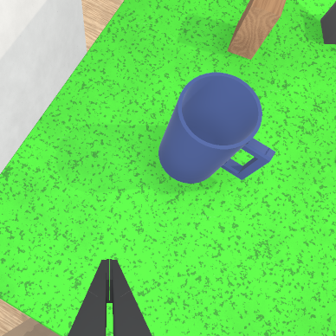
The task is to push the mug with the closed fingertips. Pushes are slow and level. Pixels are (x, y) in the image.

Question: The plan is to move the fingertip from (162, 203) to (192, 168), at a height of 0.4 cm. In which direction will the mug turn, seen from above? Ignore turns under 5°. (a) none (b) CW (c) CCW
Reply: c
